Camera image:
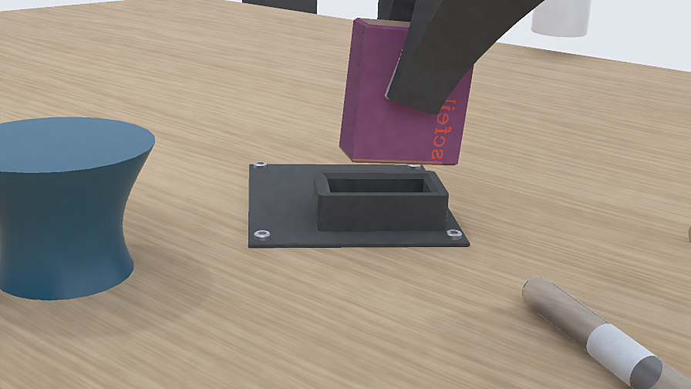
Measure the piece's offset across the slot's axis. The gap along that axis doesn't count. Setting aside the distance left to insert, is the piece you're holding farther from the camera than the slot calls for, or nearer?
Nearer
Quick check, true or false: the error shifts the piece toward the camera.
True
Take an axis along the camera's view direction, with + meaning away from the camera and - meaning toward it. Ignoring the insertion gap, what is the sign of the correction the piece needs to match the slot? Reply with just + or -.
+
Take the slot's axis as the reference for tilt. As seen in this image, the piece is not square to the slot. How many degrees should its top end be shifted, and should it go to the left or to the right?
4.2 degrees, to the left
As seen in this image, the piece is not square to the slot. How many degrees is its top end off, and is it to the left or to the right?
4.2 degrees, to the right
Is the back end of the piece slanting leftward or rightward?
It slants rightward.
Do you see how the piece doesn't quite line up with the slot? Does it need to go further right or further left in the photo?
It needs to go further left.
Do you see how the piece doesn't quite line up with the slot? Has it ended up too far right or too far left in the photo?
It's ended up too far right.
